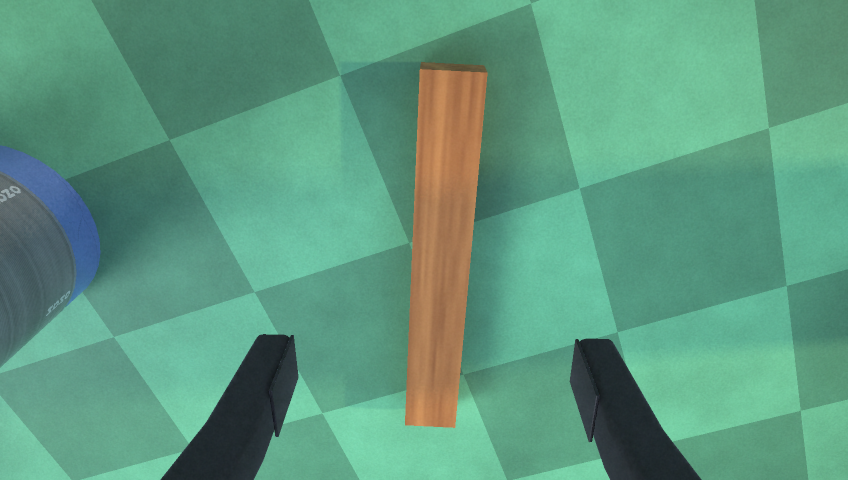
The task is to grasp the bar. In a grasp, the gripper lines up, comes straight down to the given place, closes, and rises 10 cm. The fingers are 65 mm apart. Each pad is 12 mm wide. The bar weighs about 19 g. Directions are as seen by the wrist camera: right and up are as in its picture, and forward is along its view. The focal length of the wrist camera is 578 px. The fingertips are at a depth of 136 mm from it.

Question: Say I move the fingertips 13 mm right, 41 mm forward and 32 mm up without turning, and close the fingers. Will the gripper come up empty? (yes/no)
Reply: yes

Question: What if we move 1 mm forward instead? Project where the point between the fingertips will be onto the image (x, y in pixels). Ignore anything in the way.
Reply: (433, 357)

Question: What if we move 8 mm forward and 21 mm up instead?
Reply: (432, 268)

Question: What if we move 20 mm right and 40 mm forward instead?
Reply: (495, 331)

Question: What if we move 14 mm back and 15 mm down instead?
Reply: (434, 440)

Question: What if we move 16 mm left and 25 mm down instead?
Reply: (364, 465)

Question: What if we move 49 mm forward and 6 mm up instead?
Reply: (431, 307)

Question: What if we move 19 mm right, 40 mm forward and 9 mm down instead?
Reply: (493, 362)
